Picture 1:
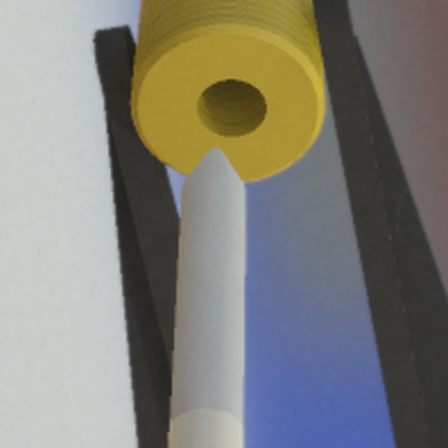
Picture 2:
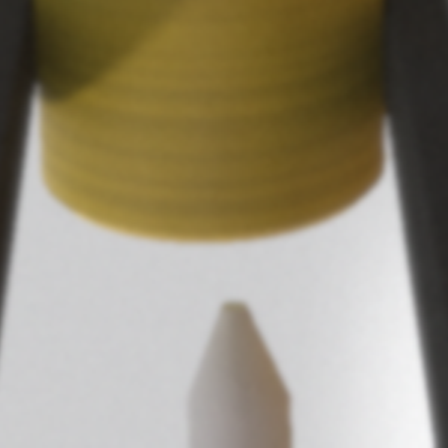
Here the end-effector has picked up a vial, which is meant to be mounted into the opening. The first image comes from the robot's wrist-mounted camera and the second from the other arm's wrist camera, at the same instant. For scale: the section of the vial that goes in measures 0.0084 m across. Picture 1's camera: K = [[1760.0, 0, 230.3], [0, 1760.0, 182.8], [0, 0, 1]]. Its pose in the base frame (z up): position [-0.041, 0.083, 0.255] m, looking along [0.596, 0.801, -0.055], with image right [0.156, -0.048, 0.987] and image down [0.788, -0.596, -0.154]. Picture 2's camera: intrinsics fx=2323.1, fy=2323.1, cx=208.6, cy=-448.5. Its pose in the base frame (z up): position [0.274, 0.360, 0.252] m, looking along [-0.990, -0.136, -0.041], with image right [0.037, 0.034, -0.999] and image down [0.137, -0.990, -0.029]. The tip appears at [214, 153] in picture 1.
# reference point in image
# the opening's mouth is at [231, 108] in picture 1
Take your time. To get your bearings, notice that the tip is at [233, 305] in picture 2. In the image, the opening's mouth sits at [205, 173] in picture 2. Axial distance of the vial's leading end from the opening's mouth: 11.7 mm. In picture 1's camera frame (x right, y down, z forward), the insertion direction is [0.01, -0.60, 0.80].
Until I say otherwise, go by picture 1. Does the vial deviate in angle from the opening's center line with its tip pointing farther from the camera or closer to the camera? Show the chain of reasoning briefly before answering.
Tip at [214, 153]
30 mm back along its center line: [209, 318]
If it were straight, that would be at [209, 300]
The difference has a component of 19.2 px farther from the camera
At about 6.2 px/mm, that's 19.2 / 6.2 = 3.1 mm
Its tail end leans asin(3.1 / 30) = 6° that way, so its tip points closer to the camera
So: closer
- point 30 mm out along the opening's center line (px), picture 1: [228, 244]
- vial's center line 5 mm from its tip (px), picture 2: [236, 366]
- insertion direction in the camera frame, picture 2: [-0.03, -0.99, -0.14]
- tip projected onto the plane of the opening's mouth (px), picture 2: [230, 166]
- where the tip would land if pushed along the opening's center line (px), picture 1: [216, 103]
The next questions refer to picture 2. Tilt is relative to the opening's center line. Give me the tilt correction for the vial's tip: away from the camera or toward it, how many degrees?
Toward the camera, 6°
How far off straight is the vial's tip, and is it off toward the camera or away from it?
6°, away from the camera
